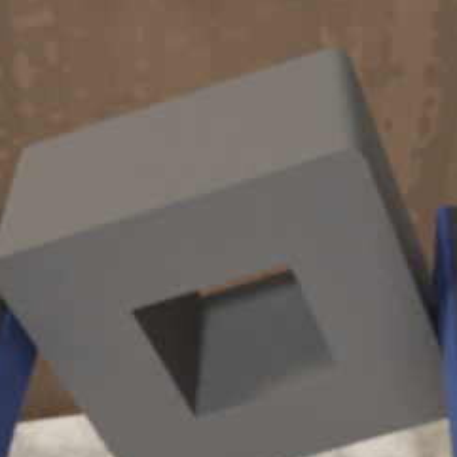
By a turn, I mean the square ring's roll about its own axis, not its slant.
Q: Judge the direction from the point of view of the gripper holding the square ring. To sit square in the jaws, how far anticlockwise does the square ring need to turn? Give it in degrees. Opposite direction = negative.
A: -19
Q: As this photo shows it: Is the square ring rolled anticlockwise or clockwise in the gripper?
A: Anticlockwise
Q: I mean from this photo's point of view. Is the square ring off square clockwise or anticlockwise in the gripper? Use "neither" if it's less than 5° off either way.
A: Anticlockwise
